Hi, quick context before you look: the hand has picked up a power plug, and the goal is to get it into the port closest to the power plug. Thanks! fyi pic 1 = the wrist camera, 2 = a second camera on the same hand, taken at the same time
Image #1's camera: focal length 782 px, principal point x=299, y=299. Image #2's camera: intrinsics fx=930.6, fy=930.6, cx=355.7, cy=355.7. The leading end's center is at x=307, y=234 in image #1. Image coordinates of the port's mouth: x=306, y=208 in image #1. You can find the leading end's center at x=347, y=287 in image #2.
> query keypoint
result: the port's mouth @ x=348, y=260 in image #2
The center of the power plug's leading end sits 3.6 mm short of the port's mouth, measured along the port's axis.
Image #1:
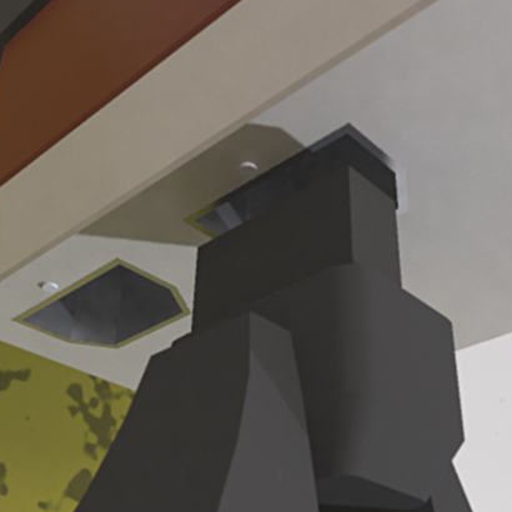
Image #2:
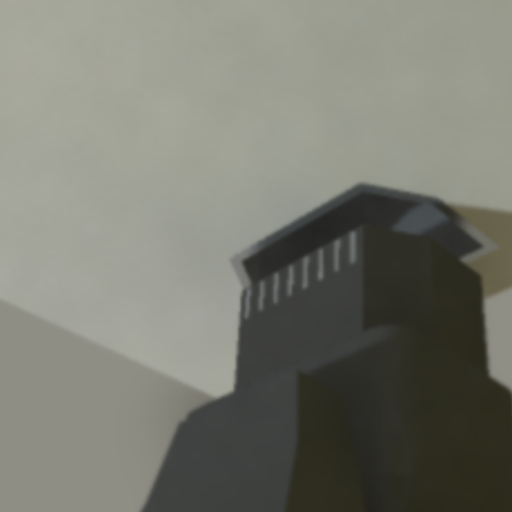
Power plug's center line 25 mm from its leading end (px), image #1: x=309, y=434
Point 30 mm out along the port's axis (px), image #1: x=308, y=446
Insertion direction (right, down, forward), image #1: [0.00, -0.87, 0.50]
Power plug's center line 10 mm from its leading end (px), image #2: x=346, y=373
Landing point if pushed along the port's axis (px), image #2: x=347, y=259
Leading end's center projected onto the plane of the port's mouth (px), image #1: x=307, y=209

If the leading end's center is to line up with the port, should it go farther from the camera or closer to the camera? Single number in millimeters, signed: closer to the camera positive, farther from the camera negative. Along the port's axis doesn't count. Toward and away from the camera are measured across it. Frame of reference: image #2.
0

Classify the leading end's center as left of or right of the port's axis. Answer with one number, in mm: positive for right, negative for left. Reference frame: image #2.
0
